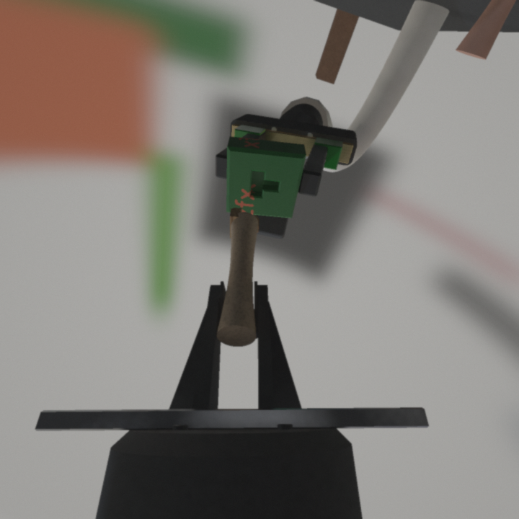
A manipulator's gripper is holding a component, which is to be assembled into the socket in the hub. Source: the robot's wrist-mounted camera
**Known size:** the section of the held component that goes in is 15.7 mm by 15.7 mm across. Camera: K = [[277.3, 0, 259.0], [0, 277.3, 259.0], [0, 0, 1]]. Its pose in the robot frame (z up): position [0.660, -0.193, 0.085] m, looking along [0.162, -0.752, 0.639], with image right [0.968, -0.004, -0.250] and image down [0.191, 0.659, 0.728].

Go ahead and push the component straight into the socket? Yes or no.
No. Shift the component 10.9 mm right and 3.3 mm closer to the camera. Then push it straight in.
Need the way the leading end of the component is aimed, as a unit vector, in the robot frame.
[-0.02, -0.99, -0.11]
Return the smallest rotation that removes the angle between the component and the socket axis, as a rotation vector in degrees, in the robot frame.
[-2, 0, 1]
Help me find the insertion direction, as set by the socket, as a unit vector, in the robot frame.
[0.00, -1.00, -0.08]
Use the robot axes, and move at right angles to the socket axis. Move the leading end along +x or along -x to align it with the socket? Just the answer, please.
+x
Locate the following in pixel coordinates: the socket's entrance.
[265, 185]
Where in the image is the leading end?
[245, 216]
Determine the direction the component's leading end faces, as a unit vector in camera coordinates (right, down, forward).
[0.01, -0.74, 0.67]
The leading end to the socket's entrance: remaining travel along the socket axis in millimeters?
29.6 mm
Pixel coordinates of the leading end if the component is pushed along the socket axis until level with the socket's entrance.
[247, 189]
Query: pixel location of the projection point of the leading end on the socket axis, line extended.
[264, 213]
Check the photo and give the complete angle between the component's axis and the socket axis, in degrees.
2
